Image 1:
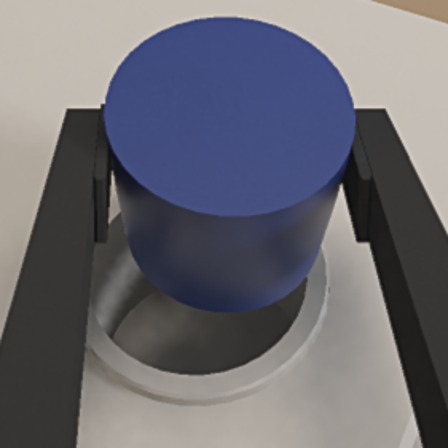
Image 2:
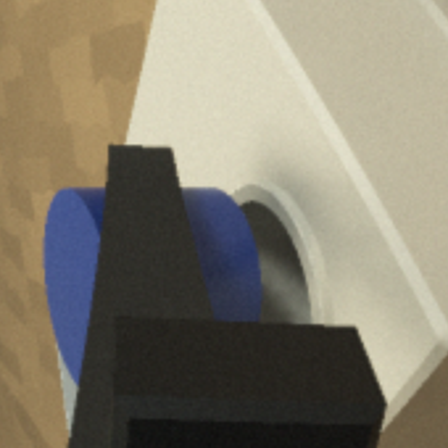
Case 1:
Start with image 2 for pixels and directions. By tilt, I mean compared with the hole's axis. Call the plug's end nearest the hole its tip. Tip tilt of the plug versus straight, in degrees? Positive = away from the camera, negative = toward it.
+4°
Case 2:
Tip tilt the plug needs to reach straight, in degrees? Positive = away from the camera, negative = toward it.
-4°
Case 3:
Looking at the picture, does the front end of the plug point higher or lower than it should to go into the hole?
lower
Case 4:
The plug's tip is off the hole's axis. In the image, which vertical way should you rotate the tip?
Up
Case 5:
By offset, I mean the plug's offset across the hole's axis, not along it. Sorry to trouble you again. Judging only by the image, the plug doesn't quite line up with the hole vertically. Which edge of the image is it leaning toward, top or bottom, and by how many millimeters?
Top, 5.2 mm
